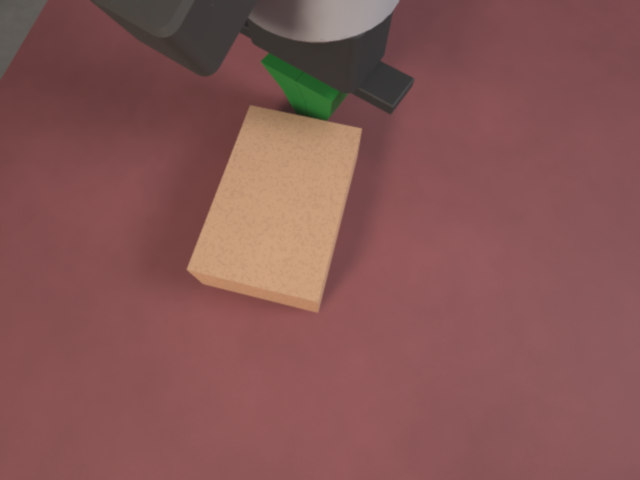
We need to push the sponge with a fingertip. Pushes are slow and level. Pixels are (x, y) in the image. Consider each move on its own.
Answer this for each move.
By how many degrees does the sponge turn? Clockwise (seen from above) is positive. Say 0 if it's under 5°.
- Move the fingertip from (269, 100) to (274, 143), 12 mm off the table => 0
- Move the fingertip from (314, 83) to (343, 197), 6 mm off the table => 32
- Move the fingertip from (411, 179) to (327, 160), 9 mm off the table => -24
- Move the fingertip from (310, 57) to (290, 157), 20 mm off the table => 0
